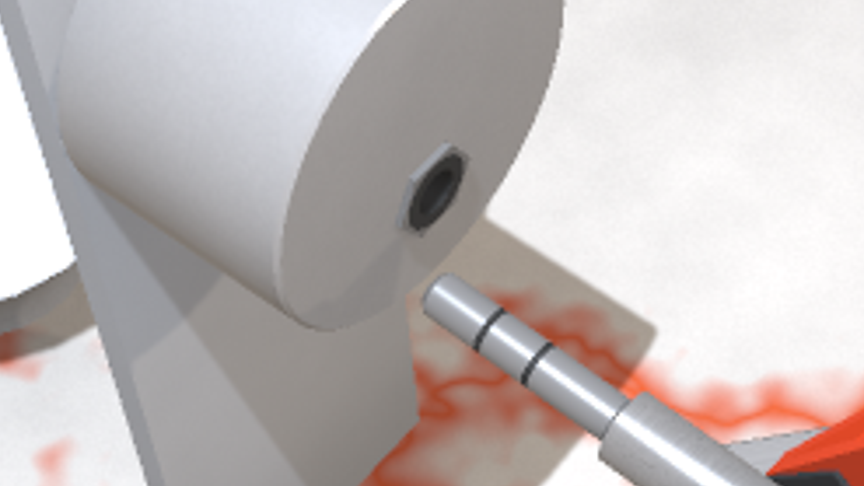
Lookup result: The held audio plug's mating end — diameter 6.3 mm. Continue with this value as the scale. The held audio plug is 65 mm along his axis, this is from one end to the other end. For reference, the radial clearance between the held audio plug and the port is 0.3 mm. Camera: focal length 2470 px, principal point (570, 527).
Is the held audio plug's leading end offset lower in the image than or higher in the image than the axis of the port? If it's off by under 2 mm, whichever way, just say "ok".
lower
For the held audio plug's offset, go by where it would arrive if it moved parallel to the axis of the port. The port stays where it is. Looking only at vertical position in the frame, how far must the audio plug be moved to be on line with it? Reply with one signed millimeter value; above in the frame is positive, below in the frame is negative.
+10.6 mm
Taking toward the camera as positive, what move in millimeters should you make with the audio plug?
-14.0 mm
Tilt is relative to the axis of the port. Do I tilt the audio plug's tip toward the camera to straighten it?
No.
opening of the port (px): (436, 192)
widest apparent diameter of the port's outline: 53 px
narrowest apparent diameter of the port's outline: 22 px
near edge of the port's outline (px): (427, 186)
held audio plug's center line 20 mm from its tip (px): (558, 379)
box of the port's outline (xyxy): [419, 169, 452, 215]
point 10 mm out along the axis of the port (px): (495, 230)
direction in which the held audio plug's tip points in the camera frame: [-0.79, -0.58, 0.22]
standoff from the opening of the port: 13.0 mm
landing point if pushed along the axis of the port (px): (353, 237)
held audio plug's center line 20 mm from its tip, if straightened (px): (559, 372)
